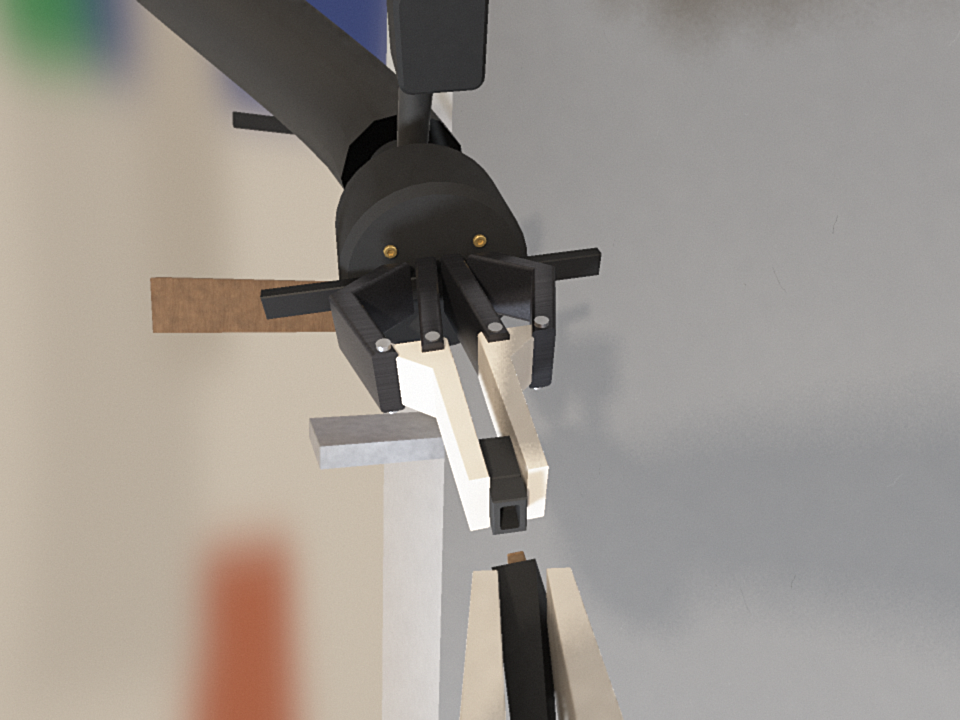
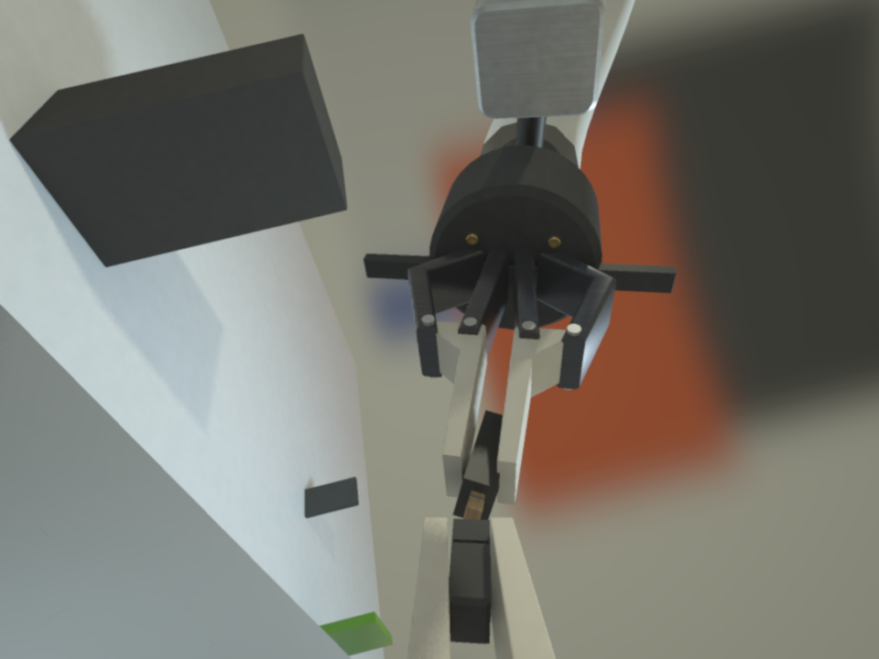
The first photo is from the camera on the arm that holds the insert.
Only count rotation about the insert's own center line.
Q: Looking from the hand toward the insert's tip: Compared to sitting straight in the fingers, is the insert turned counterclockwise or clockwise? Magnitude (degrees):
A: 13° counterclockwise
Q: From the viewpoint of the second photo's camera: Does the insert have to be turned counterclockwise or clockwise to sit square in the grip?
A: Counterclockwise
